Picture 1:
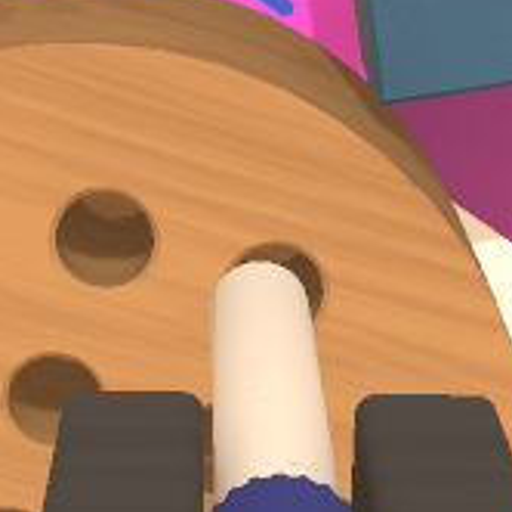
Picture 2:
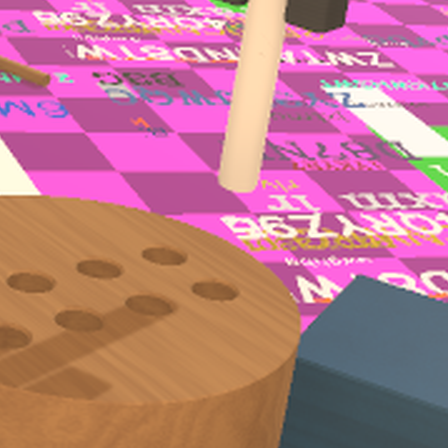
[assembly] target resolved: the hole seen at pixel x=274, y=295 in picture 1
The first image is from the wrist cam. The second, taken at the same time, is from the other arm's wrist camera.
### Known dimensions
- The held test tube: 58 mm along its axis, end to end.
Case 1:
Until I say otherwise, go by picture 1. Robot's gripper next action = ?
Move the held test tube 1.4 mm right and 5.7 mm to the far side. Then push it straight in.
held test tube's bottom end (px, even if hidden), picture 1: [259, 304]
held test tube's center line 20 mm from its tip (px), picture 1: [267, 391]
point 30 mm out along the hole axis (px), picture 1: [286, 407]
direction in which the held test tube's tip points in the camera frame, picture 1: [0.00, -0.39, 0.92]
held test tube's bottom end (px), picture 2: [237, 185]
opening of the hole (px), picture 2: [214, 288]
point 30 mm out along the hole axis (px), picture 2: [238, 150]
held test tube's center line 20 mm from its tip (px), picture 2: [253, 92]
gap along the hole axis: 20.6 mm
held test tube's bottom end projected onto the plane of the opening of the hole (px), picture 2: [220, 277]
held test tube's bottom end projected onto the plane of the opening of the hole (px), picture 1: [254, 237]
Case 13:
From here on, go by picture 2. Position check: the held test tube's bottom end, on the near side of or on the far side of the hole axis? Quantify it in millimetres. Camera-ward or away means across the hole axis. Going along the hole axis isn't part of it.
far side, 5.8 mm
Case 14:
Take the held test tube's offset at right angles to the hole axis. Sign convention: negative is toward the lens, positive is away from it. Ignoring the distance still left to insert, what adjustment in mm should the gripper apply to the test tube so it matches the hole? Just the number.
-5.8
